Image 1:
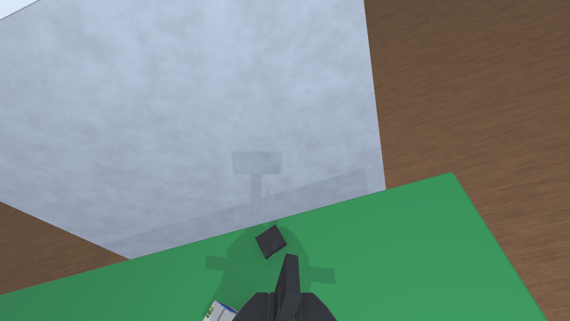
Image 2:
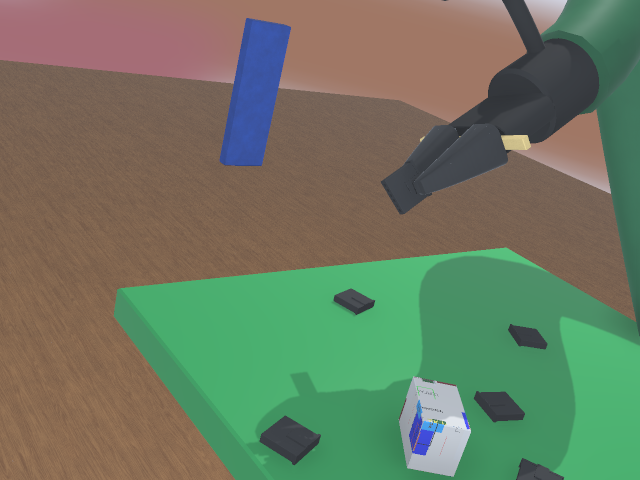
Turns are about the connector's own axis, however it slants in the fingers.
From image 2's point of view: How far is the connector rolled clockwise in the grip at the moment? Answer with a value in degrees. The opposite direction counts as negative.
-14.0
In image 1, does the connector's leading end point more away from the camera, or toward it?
Away
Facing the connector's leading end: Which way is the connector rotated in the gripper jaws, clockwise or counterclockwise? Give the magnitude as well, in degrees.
14.0° counterclockwise
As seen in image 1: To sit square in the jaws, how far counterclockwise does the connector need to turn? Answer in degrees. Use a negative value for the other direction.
+14.0
